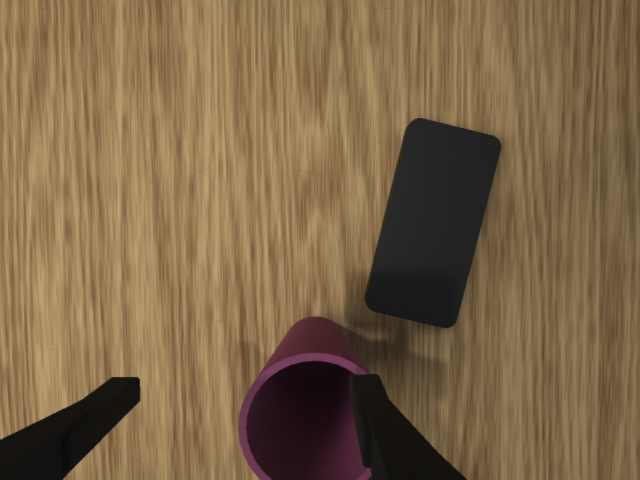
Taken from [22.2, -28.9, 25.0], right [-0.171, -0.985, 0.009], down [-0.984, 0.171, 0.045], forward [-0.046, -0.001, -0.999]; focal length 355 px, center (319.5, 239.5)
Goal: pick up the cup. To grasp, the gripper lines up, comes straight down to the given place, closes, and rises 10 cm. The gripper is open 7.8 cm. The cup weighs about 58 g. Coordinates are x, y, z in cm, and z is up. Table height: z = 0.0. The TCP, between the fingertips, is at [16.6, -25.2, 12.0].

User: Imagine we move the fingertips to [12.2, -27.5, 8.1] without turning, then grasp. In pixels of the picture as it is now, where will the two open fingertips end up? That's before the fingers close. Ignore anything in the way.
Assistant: [242, 430] and [402, 428]

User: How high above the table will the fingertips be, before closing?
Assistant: 8.1 cm

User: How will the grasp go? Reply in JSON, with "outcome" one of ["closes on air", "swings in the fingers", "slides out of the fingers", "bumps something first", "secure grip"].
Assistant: {"outcome": "secure grip"}

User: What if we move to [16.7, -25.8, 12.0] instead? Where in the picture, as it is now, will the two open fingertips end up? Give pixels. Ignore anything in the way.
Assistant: [153, 385] and [362, 382]

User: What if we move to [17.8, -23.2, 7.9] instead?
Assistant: [136, 334] and [297, 332]

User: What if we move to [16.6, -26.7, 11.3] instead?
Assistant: [186, 374] and [384, 372]

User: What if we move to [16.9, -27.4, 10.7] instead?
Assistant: [206, 359] and [396, 357]

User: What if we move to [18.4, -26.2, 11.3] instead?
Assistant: [164, 333] and [363, 331]

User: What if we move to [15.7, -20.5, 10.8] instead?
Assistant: [43, 417] and [235, 414]

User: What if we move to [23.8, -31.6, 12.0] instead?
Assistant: [274, 168] and [488, 167]
